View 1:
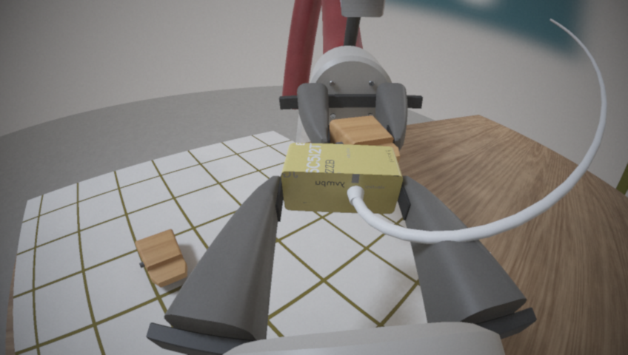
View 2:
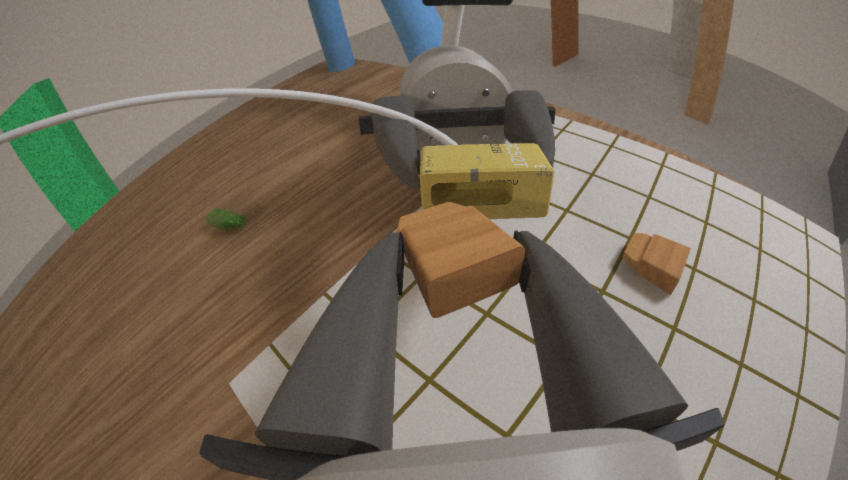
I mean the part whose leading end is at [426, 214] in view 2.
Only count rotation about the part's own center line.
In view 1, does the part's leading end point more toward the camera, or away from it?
toward

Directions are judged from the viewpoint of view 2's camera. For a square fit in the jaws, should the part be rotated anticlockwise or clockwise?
clockwise

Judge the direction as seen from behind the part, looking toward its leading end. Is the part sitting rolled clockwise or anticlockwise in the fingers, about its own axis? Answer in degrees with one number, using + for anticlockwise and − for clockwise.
5.1

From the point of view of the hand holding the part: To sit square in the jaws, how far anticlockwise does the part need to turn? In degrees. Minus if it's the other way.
-5.1
